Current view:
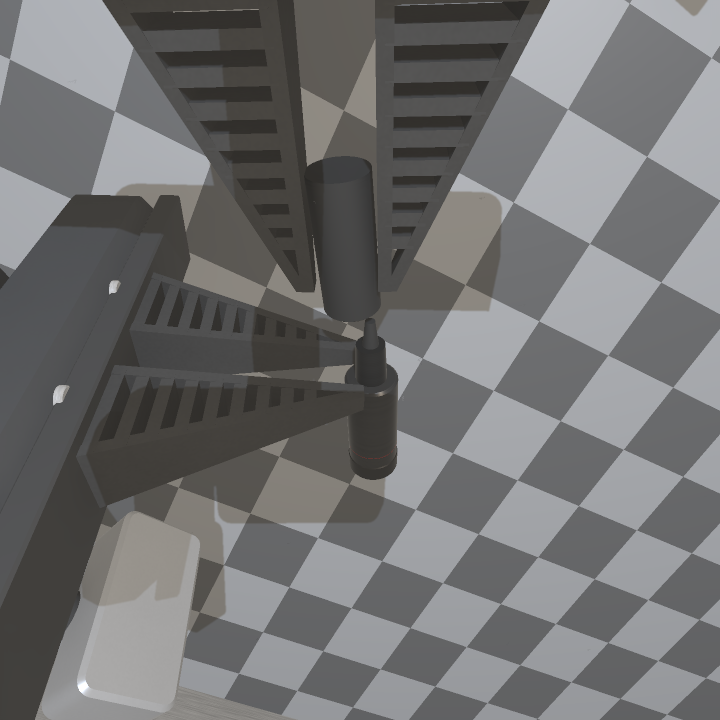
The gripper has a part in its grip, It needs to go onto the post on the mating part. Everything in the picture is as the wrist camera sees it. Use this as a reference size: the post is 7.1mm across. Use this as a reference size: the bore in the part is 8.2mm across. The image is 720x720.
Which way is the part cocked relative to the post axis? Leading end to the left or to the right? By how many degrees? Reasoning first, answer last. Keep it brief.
Leading end at [352, 305]
20 mm back along its center line: [342, 216]
If it were straight, that would be at [348, 216]
The difference has a component of 5.5 px to the left
At about 5.49 px/mm, that's 5.5 / 5.49 = 1.0 mm
Its back end leans asin(1.0 / 20) = 3° that way, so its leading end points to the right
So: right, 3°
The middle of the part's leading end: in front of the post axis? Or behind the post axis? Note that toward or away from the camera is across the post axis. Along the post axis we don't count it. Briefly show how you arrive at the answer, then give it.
Leading end at [352, 305], post at [370, 320]
Gap along the axis ≈ 2.2 mm
Pushed straight on, it lands at [352, 314]
Its miss has a component of 7.4 px away from the viewer
Scale that way ≈ 2.92 px/mm
Offset = 7.4 / 2.92 = 2.5 mm
So: behind
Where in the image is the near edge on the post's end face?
[370, 324]
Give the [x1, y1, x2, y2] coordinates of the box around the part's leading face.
[324, 289, 380, 323]
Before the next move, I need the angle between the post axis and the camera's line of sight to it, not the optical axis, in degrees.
52°
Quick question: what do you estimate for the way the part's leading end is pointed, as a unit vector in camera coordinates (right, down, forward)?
[0.08, 0.75, 0.66]
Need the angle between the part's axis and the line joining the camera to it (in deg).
55°
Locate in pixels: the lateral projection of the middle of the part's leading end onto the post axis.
[369, 312]
